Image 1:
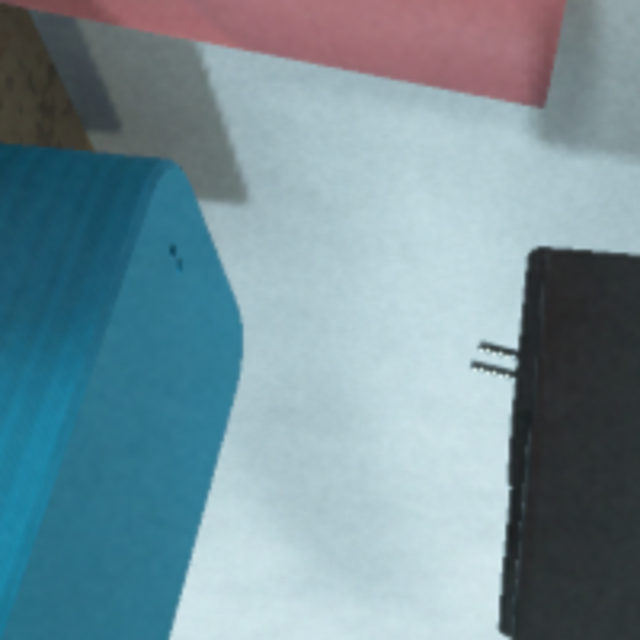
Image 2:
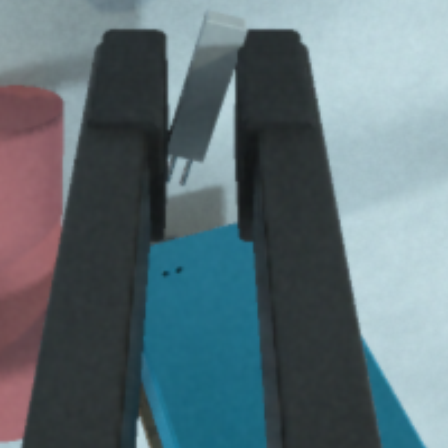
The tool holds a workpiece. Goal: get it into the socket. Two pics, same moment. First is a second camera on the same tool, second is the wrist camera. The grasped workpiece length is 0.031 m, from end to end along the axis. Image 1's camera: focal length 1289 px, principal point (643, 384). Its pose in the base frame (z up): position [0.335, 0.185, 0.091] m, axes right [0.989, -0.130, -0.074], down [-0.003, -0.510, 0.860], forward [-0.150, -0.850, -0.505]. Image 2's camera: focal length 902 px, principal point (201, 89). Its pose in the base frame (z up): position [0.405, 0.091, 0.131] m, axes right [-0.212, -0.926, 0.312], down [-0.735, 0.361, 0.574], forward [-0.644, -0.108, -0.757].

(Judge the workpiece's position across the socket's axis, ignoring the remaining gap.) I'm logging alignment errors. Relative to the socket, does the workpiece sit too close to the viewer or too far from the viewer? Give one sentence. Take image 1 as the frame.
It sits too close to the viewer.

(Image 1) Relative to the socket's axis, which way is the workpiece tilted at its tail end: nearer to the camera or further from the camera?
further

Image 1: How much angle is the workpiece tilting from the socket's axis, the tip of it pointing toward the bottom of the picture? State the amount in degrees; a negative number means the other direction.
-10

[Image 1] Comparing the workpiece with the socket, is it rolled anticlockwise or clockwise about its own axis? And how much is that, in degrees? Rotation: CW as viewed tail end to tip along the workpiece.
Can't tell exactly from this view: somewhere between 29° clockwise and 3° anticlockwise. I'd look again from closer, or from another side.
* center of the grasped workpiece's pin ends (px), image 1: (474, 354)
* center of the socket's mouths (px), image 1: (176, 257)
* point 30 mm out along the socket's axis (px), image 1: (482, 286)
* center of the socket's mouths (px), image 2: (172, 271)
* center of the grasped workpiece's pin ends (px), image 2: (174, 182)
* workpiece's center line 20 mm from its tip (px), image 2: (207, 80)
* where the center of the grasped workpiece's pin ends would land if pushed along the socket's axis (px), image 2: (184, 303)
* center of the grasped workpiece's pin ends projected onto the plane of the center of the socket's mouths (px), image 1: (154, 325)

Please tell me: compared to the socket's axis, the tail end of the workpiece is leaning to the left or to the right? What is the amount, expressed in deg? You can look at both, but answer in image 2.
18° right

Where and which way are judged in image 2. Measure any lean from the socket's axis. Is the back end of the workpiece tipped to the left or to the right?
right
